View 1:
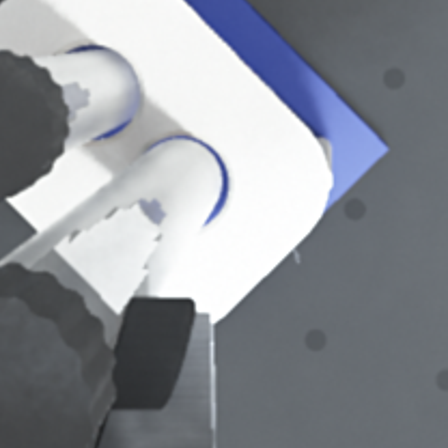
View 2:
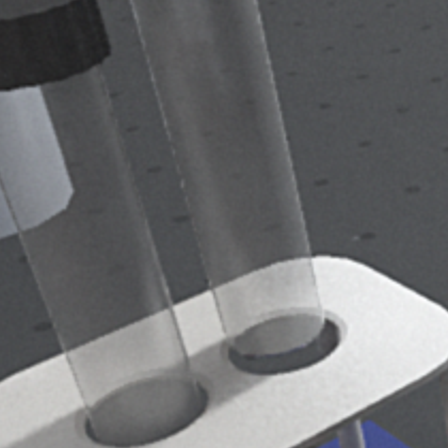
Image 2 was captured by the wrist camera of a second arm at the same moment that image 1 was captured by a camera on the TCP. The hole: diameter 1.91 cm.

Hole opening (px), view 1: (180, 184)
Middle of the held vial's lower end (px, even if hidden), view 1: (180, 180)
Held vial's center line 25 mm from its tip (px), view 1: (157, 205)
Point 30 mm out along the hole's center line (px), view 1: (153, 216)
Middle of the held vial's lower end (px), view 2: (276, 332)
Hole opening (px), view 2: (284, 339)
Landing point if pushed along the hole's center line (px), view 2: (277, 339)
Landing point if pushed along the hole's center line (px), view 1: (181, 179)
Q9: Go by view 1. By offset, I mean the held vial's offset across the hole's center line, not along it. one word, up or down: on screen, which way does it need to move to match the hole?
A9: down
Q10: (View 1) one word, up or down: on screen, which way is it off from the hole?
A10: up
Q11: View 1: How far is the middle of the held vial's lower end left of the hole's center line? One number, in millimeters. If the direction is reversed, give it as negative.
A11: -0.1
